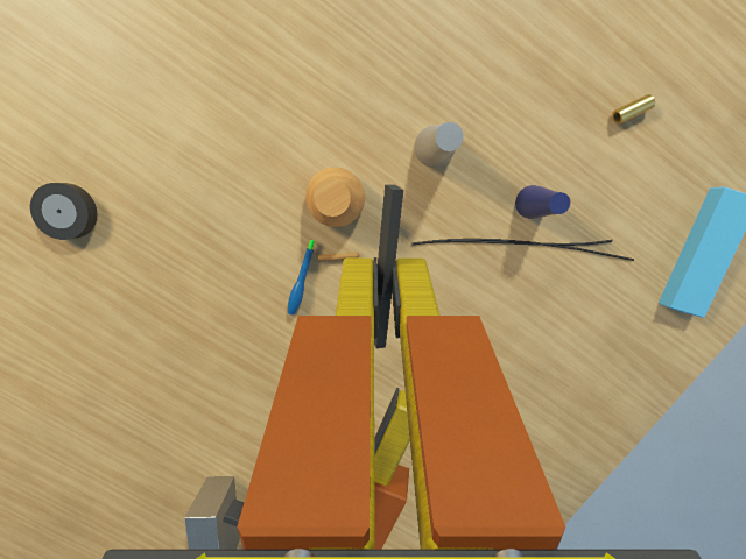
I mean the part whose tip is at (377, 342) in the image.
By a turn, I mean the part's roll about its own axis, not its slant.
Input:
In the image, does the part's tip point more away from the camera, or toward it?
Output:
Away
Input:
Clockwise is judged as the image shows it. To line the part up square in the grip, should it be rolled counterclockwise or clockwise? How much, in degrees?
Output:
Clockwise, 18.4°
